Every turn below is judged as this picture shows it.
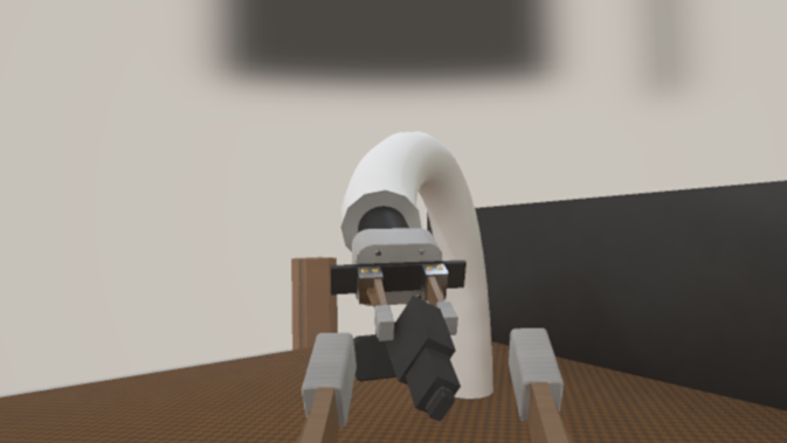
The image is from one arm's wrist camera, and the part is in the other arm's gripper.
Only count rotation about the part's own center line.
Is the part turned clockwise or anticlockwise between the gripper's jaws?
clockwise
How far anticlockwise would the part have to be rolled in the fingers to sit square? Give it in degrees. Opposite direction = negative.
30
